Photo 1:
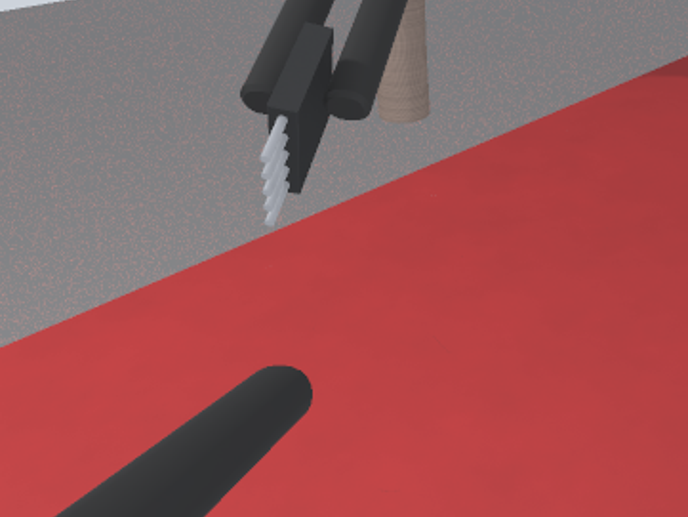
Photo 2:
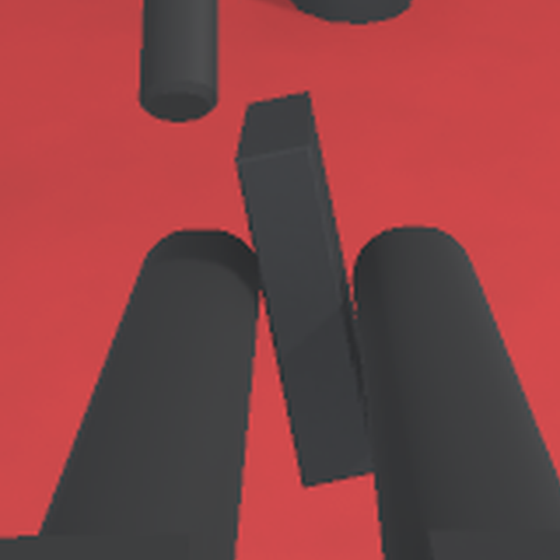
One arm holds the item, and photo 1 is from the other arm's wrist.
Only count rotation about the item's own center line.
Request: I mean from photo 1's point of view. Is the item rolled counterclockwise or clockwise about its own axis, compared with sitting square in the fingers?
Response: clockwise
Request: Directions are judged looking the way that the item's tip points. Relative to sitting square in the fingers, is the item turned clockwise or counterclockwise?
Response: counterclockwise
